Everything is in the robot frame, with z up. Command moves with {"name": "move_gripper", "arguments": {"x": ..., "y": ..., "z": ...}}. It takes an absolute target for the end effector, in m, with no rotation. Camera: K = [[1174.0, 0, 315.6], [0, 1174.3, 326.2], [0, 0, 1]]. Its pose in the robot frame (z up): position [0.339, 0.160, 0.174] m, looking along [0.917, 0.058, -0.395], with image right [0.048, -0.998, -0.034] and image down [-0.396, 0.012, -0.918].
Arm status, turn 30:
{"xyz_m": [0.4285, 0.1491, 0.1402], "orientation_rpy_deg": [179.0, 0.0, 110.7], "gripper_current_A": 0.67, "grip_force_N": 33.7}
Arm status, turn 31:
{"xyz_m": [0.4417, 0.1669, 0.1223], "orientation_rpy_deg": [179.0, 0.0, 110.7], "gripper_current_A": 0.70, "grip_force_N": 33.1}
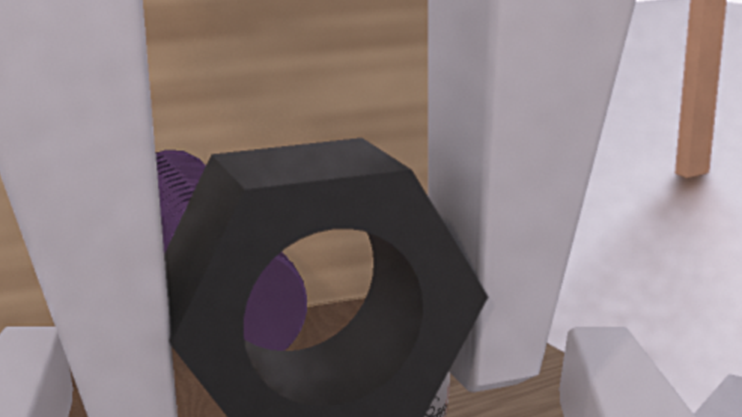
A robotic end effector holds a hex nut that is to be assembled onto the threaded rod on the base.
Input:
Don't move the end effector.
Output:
{"name": "move_gripper", "arguments": {"x": 0.4417, "y": 0.1669, "z": 0.1223}}

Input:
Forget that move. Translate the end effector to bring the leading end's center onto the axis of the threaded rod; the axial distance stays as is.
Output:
{"name": "move_gripper", "arguments": {"x": 0.4418, "y": 0.1667, "z": 0.1095}}

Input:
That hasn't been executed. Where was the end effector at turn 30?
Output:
[0.4285, 0.1491, 0.1402]
